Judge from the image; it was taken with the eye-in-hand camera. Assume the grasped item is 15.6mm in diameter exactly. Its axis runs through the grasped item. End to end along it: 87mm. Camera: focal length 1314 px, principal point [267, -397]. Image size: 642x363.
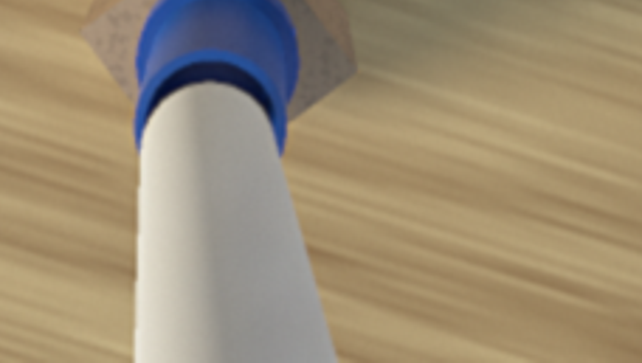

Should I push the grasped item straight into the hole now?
No. Swing the grasped item's back end 4.4° left and 5.4° farther from the camera, pivoting on its tip. Then push it straight in.
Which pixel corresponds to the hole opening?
[210, 126]
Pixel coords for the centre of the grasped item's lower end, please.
[207, 149]
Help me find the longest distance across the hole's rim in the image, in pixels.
133 px
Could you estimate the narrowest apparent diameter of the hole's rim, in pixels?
131 px
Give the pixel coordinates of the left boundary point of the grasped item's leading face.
[150, 144]
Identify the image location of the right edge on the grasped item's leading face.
[265, 153]
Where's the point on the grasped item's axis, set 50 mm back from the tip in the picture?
[233, 355]
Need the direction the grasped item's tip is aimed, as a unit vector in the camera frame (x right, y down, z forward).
[-0.09, 0.08, 0.99]
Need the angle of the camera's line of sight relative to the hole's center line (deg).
21.8°
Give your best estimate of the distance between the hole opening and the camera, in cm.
17.3 cm
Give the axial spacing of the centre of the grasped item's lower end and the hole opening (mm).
6.8 mm
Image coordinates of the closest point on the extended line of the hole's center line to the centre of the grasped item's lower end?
[208, 149]
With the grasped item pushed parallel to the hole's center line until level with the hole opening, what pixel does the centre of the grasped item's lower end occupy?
[210, 126]
